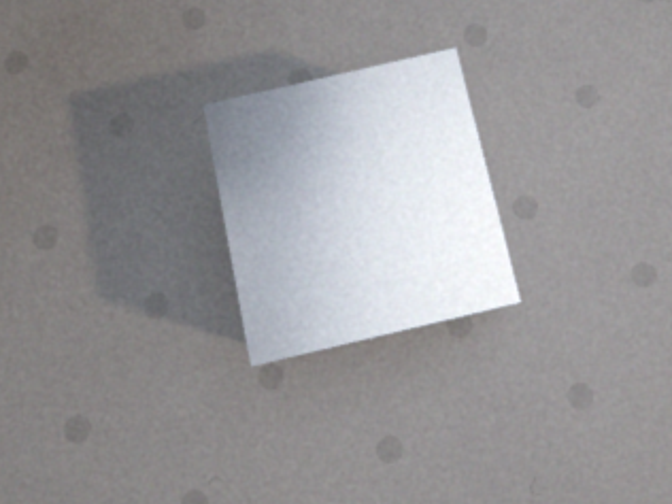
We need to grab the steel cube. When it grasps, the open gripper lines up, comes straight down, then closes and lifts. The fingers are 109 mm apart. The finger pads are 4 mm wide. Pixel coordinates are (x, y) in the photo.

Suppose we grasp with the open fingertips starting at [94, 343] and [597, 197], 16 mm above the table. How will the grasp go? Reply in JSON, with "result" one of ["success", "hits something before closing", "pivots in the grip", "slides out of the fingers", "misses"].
{"result": "success"}
